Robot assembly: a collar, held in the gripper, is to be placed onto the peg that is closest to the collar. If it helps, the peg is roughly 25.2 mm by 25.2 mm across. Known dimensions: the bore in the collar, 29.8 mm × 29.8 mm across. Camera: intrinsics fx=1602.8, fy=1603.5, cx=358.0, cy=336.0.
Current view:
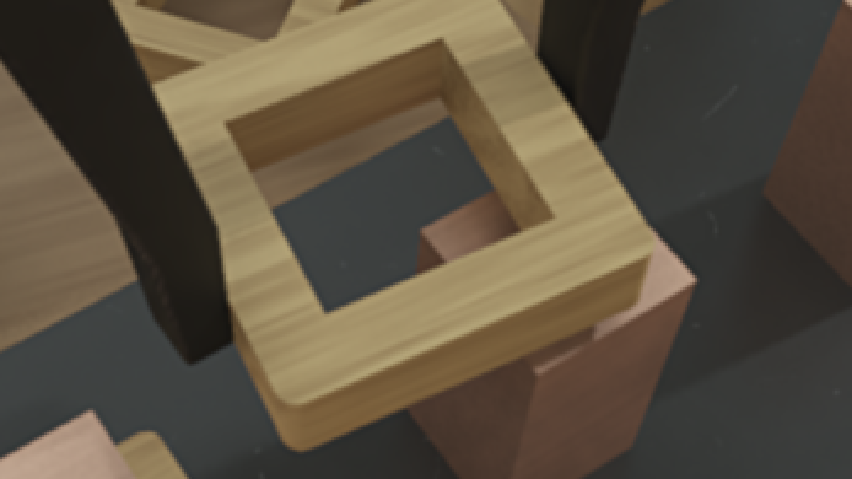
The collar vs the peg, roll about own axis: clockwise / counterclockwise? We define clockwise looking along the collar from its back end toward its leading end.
clockwise
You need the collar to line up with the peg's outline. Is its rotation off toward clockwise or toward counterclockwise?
It's off toward clockwise.
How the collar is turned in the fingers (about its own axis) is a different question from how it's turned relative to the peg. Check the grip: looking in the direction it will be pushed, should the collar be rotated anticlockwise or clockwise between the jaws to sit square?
It should be rotated anticlockwise between the jaws.
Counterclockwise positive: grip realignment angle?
+8°
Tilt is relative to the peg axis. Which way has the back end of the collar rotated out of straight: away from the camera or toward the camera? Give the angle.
Toward the camera, 2°
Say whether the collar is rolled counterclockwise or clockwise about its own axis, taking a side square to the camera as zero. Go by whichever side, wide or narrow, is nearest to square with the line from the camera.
counterclockwise
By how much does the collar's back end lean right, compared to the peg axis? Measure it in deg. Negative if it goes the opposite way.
-2
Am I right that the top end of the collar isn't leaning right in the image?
Yes
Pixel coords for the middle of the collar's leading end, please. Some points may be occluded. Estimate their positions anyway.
(386, 225)
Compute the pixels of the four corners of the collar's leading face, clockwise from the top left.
(141, 153), (469, 25), (647, 302), (291, 457)
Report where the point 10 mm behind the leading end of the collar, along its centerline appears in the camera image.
(386, 181)
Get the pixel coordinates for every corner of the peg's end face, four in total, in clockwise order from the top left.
(420, 230), (575, 145), (696, 280), (537, 374)
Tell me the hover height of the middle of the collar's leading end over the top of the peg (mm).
3 mm
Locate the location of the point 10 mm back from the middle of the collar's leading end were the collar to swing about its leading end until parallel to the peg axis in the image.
(390, 179)
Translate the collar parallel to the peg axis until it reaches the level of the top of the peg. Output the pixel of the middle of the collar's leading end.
(385, 239)
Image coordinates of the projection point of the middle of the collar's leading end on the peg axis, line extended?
(561, 241)
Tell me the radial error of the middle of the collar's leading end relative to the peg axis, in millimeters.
22 mm
